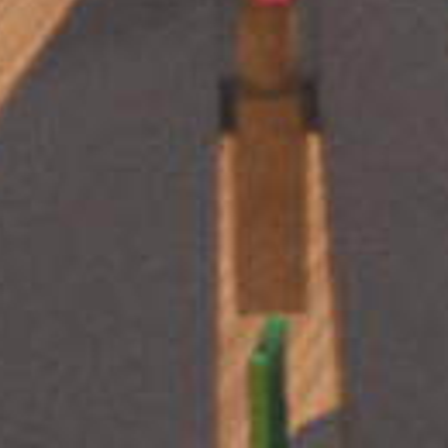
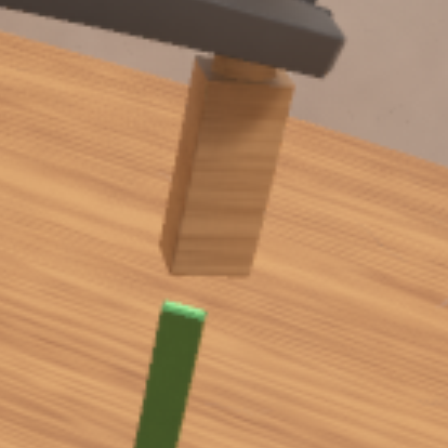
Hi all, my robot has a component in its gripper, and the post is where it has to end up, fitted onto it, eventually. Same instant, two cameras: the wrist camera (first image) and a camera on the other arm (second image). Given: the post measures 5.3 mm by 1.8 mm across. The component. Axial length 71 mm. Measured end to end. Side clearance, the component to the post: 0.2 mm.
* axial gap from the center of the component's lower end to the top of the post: 6.4 mm
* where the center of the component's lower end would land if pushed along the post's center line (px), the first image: [267, 323]
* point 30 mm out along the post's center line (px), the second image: [229, 73]
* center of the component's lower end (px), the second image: [203, 262]
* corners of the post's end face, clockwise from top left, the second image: [167, 300], [203, 310], [201, 314], [165, 304]
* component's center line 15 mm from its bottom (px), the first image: [265, 142]
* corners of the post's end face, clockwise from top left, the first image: [270, 313], [280, 316], [262, 355], [252, 352]
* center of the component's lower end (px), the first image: [266, 272]

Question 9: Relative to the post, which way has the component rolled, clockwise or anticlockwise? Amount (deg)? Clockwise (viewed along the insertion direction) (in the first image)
26° anticlockwise

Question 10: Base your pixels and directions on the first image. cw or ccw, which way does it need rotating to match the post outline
cw
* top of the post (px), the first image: [266, 334]
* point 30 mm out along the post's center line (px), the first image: [260, 75]
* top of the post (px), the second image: [184, 307]
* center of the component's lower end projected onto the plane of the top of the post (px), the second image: [194, 308]
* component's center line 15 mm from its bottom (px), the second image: [228, 147]

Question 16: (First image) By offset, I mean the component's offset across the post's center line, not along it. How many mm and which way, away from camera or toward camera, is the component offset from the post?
1.2 mm away from the camera.

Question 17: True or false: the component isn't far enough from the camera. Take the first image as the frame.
False
